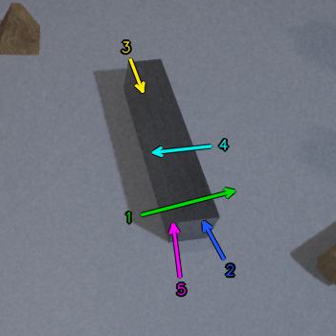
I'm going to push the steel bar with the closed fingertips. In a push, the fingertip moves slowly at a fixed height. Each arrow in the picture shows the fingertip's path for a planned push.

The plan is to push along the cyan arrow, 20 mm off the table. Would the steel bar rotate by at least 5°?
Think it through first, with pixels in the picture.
The push goes from (210, 146) to (153, 152).
In the picture, it goes mostly left.
The center of mass is at (164, 143). Projected to the push's height, it's at (165, 139).
The push's line passes below the center of mass.
Pushing left, below the center of mass, turns it clockwise.
Answer: Yes.
